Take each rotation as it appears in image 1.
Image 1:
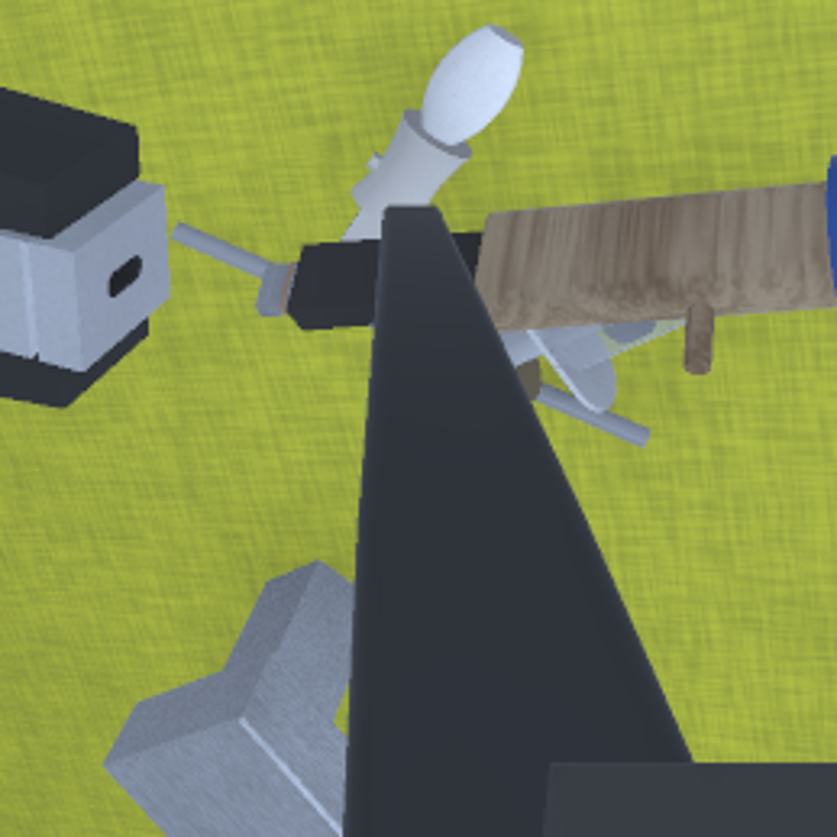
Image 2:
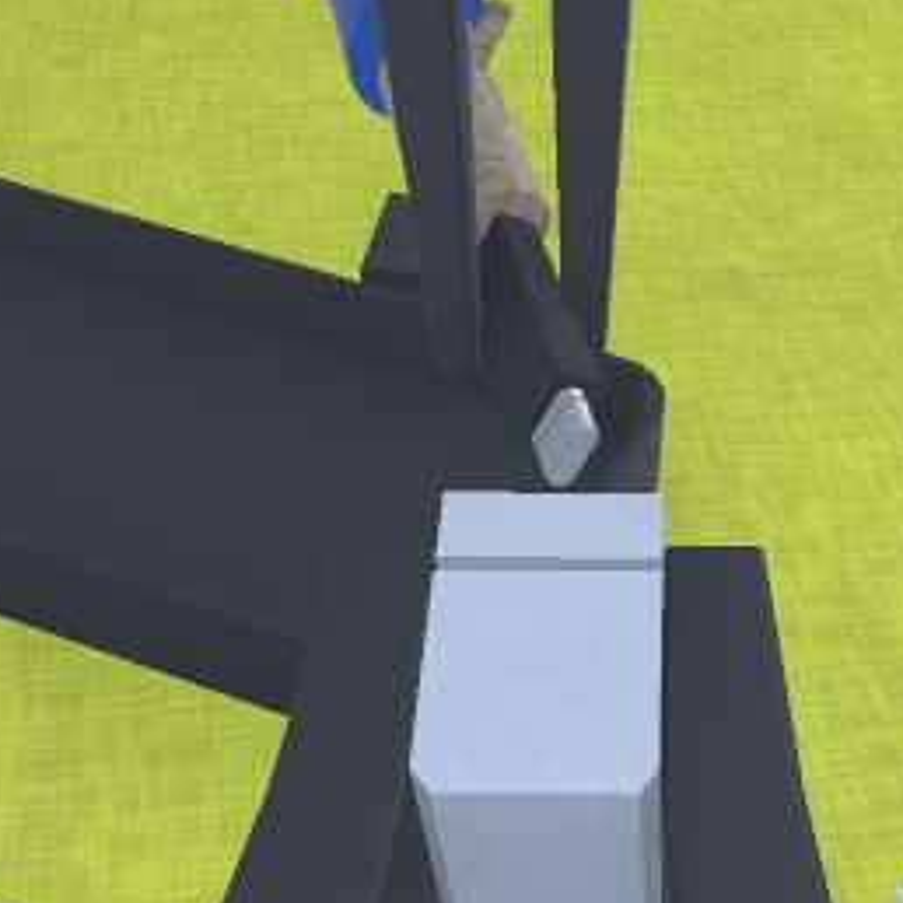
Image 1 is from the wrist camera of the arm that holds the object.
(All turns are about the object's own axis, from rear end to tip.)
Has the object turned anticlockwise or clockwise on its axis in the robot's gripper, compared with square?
Anticlockwise
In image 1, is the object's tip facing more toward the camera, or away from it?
Away
